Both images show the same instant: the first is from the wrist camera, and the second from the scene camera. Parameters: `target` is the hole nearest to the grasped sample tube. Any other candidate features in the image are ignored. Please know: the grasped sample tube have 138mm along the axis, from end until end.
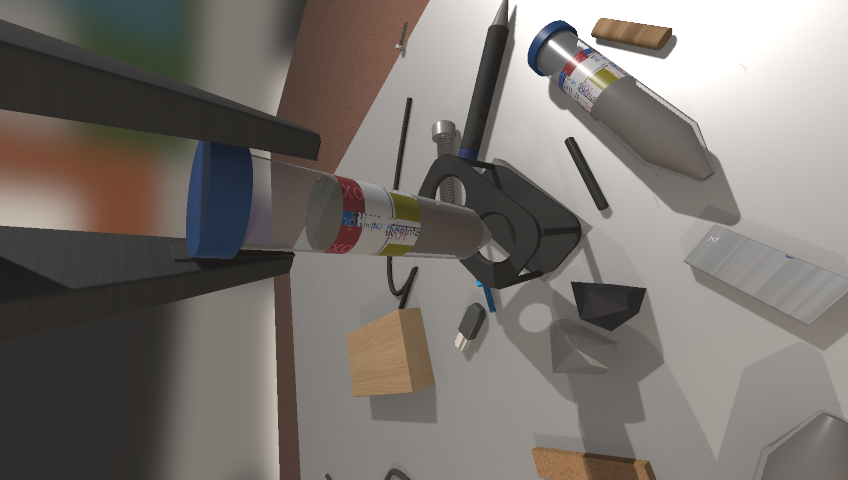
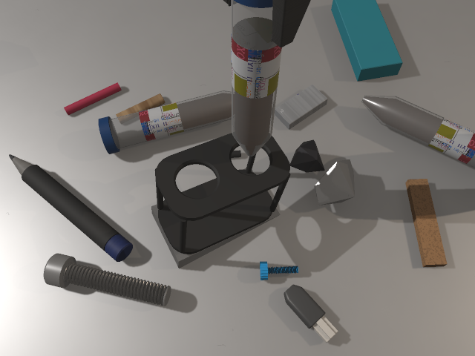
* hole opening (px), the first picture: [491, 238]
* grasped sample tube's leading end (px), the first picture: [486, 237]
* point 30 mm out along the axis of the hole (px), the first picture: [460, 241]
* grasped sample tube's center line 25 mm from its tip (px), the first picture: [460, 233]
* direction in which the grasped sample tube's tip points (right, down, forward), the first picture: [0.71, 0.07, 0.70]
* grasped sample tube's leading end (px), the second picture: [250, 152]
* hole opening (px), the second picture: [251, 157]
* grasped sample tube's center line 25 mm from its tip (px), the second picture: [252, 129]
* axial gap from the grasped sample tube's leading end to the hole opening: 5.2 mm
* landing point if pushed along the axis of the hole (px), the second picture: [249, 156]
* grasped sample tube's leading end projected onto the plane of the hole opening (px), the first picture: [491, 236]

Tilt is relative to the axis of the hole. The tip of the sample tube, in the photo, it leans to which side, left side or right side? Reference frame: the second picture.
right

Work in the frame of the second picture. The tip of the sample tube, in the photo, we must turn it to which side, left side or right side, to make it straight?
left

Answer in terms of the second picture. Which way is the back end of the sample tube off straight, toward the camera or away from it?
Away from the camera, by 2°.

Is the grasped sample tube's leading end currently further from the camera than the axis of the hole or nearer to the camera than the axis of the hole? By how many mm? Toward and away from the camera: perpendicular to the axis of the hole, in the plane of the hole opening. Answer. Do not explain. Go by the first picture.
0.2 mm nearer

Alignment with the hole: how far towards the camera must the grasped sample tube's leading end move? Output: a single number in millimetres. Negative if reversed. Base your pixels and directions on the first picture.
-0.2
